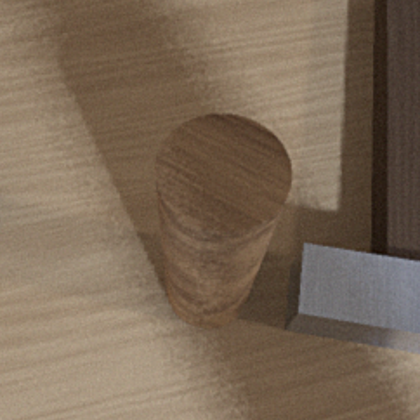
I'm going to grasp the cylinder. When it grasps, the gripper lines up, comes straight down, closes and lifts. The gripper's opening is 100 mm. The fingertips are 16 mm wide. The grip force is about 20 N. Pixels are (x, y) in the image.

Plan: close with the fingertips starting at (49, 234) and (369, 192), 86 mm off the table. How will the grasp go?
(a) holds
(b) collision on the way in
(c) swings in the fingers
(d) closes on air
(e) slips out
a
